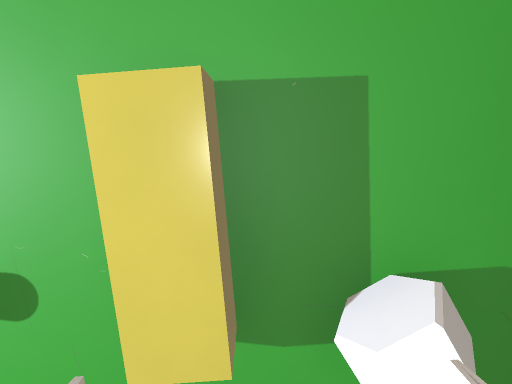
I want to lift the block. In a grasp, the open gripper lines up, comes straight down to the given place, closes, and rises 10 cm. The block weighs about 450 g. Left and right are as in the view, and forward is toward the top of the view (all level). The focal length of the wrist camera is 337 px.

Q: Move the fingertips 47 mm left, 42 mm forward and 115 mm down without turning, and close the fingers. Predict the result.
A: It's held firmly, and lifts cleanly.
